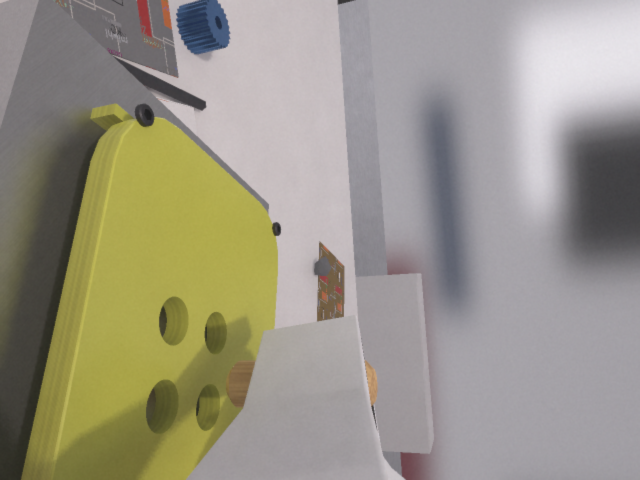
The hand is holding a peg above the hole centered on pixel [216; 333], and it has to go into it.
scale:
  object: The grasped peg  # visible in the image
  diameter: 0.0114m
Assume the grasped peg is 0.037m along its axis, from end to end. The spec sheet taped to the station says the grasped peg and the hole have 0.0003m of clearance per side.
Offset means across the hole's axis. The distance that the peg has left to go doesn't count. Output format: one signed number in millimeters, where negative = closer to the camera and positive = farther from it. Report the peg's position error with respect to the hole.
-7.4

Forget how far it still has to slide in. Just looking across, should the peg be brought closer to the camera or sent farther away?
farther away

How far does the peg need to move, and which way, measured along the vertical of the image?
13.2 mm toward the top

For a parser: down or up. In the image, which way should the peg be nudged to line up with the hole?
up

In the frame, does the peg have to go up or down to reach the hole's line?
It has to go up in the frame.
